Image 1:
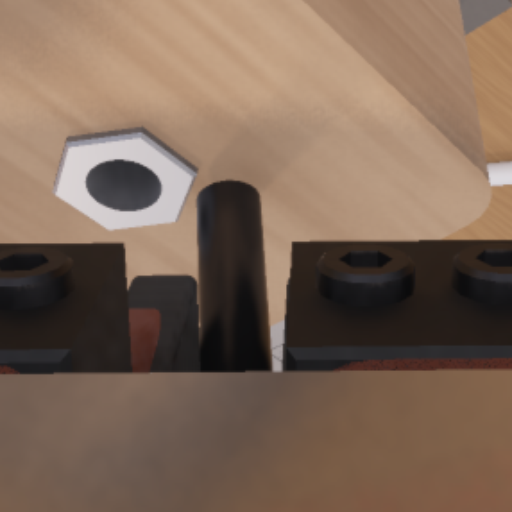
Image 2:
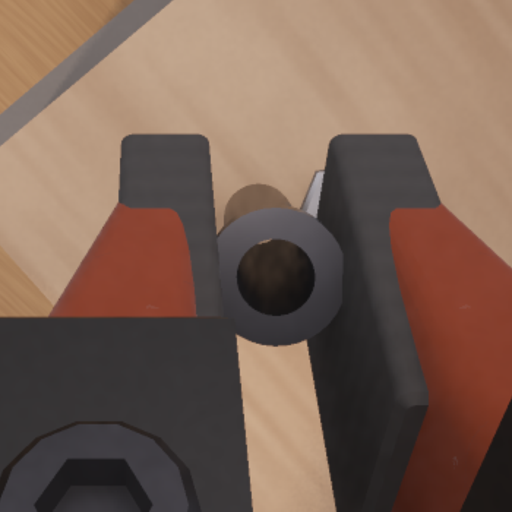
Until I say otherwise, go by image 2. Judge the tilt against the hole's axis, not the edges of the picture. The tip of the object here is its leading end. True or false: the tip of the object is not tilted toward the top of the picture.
True

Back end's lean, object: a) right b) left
b

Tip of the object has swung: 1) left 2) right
2

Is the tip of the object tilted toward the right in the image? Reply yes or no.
yes

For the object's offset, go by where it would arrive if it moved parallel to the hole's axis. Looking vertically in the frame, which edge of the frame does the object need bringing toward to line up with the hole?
The bottom edge

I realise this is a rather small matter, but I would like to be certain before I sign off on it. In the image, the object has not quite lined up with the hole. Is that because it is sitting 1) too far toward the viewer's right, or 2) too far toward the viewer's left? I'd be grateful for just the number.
2
